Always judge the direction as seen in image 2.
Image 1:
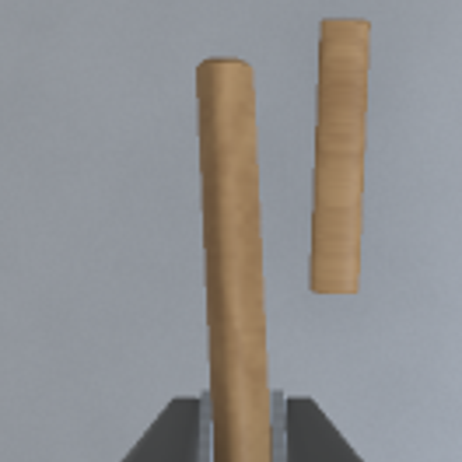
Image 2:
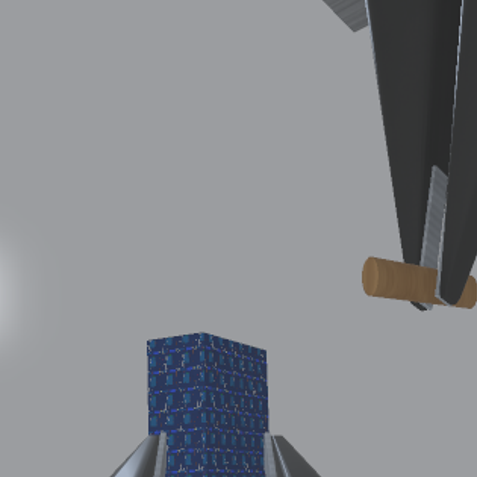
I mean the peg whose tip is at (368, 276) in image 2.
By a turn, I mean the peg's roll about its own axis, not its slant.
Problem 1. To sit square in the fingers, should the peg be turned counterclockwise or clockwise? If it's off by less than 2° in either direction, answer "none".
Counterclockwise
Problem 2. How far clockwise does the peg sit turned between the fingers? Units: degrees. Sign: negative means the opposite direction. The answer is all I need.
+6.7
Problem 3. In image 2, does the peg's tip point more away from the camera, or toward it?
Toward
